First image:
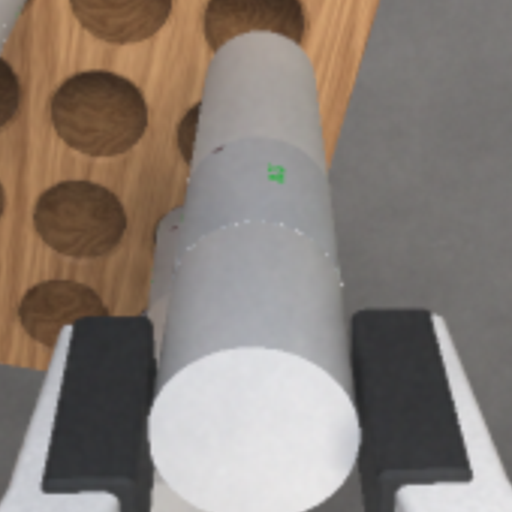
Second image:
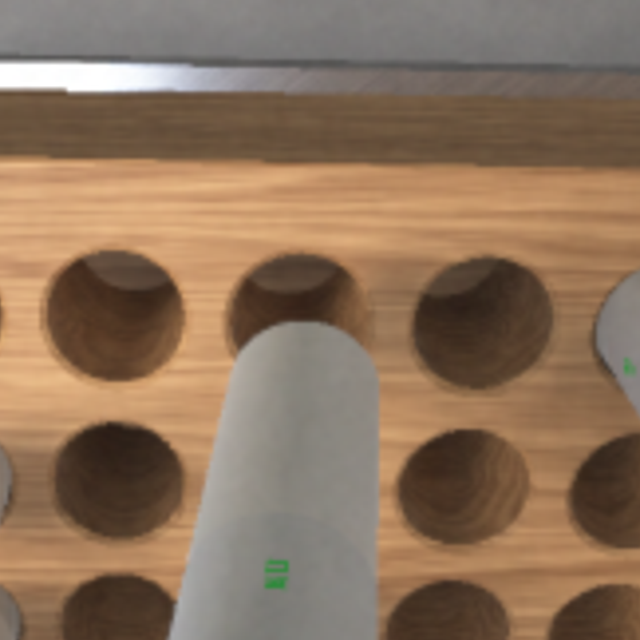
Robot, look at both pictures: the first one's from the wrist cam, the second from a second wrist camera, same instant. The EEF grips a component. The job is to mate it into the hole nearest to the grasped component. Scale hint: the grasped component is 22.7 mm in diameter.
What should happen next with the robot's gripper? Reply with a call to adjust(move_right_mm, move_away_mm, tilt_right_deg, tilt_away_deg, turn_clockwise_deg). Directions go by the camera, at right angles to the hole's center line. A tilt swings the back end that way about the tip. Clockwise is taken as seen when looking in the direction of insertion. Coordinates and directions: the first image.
adjust(-1.0, 0.3, 1, 6, 0)
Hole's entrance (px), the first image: (253, 26)
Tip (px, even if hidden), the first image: (260, 82)
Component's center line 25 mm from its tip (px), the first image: (259, 129)
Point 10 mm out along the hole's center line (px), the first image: (254, 44)
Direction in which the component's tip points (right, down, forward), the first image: [0.03, -0.35, 0.94]
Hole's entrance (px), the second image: (299, 323)
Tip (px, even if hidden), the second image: (304, 388)
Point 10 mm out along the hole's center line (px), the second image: (302, 345)
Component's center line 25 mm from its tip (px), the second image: (294, 470)
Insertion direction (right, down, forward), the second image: [0.02, -0.47, 0.88]
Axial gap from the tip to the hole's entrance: 30.0 mm
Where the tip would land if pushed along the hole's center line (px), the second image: (296, 318)
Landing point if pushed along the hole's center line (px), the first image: (257, 25)

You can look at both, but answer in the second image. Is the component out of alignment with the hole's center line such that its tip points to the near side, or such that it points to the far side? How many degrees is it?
2° to the near side

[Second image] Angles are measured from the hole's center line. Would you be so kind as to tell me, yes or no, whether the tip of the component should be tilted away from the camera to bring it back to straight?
Yes
